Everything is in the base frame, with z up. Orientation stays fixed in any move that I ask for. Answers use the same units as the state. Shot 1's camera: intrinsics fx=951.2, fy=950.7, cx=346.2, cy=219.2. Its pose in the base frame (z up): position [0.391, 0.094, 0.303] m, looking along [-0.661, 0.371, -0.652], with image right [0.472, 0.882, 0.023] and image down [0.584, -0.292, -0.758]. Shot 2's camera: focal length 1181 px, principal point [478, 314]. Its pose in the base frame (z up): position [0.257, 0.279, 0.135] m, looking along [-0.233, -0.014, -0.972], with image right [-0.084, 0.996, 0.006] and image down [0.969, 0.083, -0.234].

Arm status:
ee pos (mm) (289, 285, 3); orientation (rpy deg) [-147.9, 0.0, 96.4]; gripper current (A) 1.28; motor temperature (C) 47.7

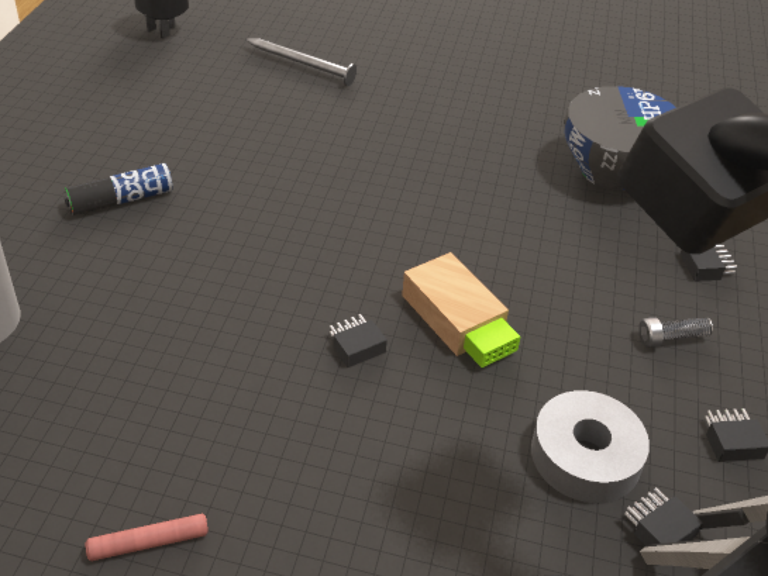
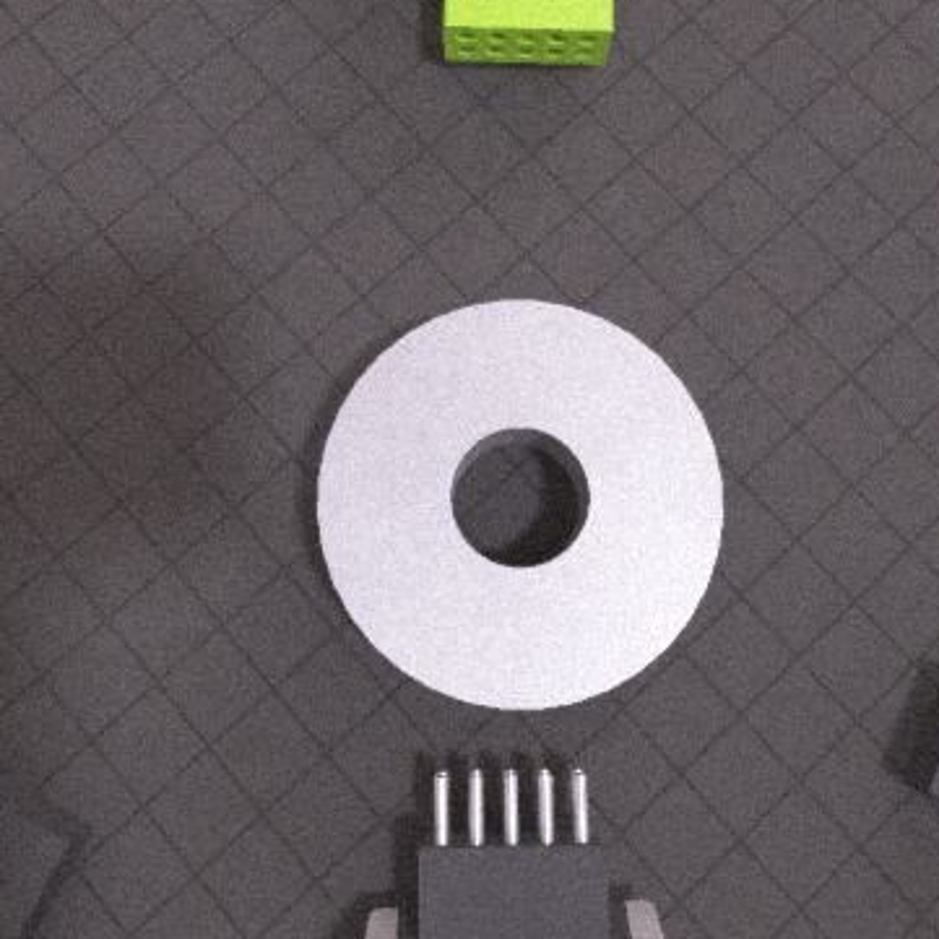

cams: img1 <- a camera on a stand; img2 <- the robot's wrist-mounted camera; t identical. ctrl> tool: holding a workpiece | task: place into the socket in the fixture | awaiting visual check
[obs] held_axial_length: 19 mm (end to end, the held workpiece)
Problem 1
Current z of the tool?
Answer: 3 mm

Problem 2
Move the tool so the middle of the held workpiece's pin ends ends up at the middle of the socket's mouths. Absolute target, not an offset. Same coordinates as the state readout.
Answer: (208, 281, 4)
